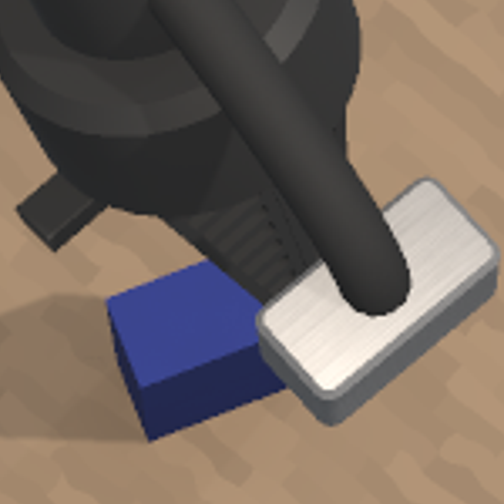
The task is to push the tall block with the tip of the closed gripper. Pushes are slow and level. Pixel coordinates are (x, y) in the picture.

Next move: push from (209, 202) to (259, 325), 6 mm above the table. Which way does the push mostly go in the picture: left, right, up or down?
down

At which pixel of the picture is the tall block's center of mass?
(203, 346)

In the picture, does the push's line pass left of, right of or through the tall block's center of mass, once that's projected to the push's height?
Right of it

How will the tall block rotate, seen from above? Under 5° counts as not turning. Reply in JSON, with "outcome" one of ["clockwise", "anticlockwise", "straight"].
{"outcome": "clockwise"}
